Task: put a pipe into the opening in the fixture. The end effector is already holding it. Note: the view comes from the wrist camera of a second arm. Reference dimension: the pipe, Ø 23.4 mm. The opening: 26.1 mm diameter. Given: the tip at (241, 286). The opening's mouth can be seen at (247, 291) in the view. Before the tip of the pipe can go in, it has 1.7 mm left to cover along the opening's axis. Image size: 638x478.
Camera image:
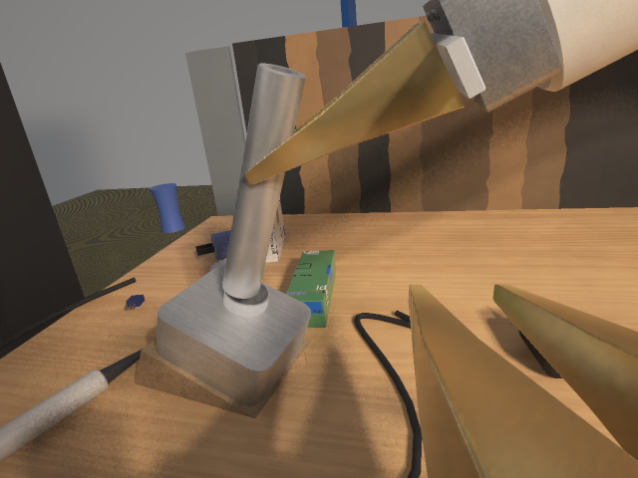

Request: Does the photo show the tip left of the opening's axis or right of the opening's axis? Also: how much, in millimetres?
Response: 4 mm left

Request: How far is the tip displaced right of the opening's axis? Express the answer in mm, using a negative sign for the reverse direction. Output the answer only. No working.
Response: -4

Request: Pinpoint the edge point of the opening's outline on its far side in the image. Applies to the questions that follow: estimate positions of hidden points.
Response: (249, 279)

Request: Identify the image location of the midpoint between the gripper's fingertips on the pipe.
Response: (255, 171)

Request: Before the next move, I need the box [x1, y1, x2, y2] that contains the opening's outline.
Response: [226, 278, 267, 304]

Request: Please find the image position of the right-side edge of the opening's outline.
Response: (267, 294)

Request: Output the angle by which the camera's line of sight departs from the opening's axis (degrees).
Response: 51.5

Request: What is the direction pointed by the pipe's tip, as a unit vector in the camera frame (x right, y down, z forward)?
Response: [-0.24, 0.85, 0.47]

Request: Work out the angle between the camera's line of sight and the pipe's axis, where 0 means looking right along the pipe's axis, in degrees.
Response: 52.6

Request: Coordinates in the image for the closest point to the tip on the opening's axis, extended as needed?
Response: (248, 289)

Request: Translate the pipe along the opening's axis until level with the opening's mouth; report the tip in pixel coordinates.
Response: (240, 288)

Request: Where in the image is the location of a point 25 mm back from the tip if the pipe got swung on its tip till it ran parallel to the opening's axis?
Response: (247, 254)
